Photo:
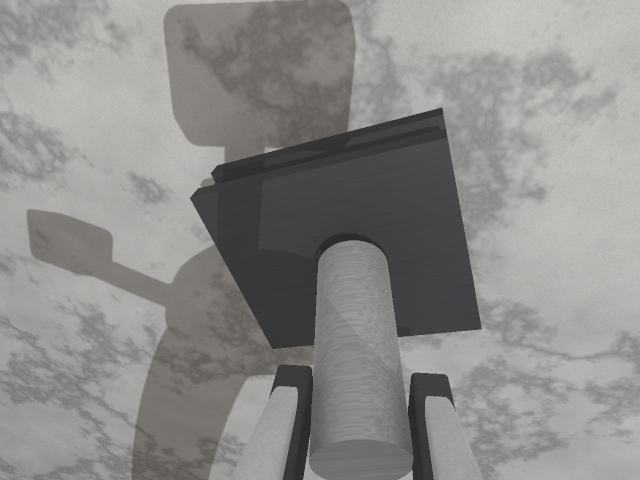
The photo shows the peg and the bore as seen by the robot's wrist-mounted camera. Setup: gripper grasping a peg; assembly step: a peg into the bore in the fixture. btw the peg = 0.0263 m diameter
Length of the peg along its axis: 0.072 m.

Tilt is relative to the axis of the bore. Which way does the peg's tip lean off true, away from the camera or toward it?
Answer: Toward

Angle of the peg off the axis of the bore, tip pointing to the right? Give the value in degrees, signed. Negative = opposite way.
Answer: -9

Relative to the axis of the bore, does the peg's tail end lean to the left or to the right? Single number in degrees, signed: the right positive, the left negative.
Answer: 9

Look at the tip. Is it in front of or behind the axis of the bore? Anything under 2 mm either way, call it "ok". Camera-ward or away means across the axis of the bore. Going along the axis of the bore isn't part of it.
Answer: In front
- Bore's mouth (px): (351, 263)
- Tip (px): (352, 267)
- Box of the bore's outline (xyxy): [317, 234, 386, 289]
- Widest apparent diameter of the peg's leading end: 69 px
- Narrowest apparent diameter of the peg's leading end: 50 px
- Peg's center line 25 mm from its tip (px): (354, 318)
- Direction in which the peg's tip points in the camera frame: [0.03, -0.64, 0.77]
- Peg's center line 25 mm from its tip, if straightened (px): (344, 313)
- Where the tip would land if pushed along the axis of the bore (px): (354, 254)
